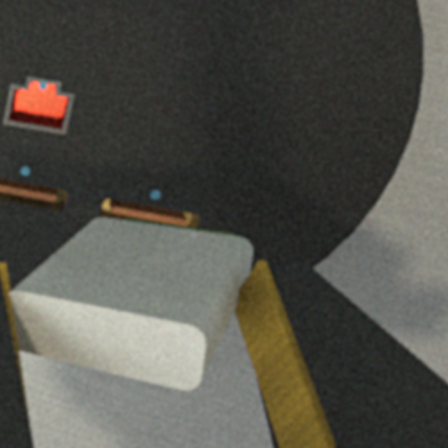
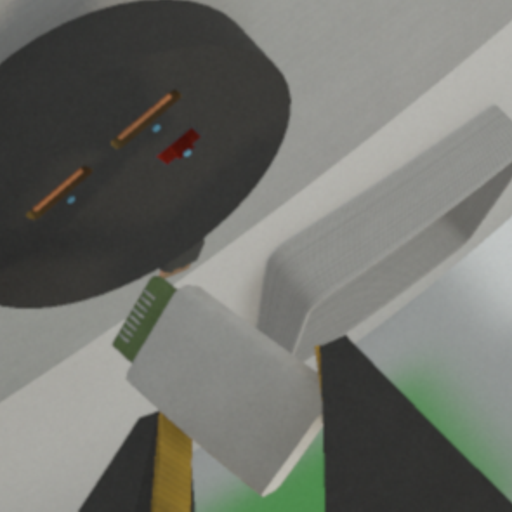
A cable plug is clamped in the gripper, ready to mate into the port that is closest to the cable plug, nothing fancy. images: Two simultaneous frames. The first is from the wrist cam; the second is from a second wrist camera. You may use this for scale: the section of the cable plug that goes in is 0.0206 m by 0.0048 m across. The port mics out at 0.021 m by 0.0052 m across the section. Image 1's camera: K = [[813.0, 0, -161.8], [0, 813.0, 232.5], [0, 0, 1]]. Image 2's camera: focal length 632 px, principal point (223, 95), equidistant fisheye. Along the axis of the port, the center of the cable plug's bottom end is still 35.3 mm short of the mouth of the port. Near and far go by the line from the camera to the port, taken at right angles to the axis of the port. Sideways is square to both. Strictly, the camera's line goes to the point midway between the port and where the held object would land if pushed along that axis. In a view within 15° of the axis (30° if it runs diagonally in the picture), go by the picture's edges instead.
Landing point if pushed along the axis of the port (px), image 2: (71, 199)
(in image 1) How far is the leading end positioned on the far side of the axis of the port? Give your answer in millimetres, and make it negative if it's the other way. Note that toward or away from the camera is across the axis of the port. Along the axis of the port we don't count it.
-4.7
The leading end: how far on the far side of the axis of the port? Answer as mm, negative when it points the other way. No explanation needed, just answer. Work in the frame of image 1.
-4.7
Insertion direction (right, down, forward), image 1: [0.25, -0.28, 0.93]
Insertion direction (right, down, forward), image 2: [-0.54, -0.66, 0.52]
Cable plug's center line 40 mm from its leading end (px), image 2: (266, 417)
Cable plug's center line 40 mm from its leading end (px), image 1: (117, 313)
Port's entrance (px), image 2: (59, 193)
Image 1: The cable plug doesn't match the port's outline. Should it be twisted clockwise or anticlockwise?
clockwise
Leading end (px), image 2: (136, 311)
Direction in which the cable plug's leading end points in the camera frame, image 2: [-0.73, -0.39, 0.57]
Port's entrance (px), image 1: (149, 217)
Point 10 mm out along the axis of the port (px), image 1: (154, 229)
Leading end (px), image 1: (177, 237)
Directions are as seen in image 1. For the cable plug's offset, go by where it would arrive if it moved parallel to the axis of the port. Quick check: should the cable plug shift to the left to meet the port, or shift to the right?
It should shift to the left.
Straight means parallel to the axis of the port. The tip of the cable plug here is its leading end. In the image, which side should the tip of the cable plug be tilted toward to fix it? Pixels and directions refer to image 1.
Left
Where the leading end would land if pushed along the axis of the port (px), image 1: (155, 193)
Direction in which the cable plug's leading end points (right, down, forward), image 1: [0.55, -0.27, 0.79]
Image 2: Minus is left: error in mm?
2.0 mm
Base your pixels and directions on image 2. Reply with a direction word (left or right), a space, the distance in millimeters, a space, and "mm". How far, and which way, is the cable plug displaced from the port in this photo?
right 2.0 mm
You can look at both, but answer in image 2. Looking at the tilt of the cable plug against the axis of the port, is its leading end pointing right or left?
Left
